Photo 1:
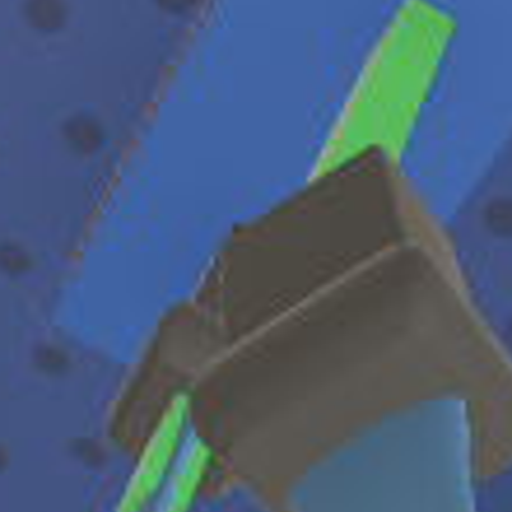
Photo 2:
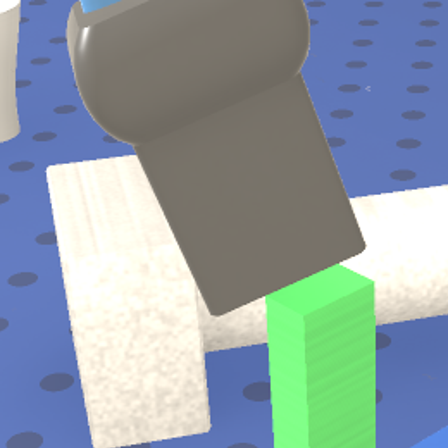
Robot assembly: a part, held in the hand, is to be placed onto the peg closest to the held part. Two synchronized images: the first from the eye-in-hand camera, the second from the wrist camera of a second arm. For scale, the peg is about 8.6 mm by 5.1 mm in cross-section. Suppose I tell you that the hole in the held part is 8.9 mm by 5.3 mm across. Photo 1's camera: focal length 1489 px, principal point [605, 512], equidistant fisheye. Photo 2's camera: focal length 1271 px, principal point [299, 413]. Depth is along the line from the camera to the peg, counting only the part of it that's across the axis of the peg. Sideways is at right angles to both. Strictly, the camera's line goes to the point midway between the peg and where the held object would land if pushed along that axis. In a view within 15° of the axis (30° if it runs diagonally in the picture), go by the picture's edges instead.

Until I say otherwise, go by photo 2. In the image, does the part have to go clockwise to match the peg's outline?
No.
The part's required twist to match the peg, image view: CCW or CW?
CCW
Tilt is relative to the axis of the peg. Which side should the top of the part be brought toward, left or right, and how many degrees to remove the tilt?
Right, 18°
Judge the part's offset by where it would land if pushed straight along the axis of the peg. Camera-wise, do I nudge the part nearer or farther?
farther
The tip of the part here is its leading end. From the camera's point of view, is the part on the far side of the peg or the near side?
The near side
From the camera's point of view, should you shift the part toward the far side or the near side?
The far side
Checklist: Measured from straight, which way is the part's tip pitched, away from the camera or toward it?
The tip is pitched 3° toward the camera.
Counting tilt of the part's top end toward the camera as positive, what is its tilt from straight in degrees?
-3°
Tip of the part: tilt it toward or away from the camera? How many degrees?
Away, 3°
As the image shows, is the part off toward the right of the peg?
No
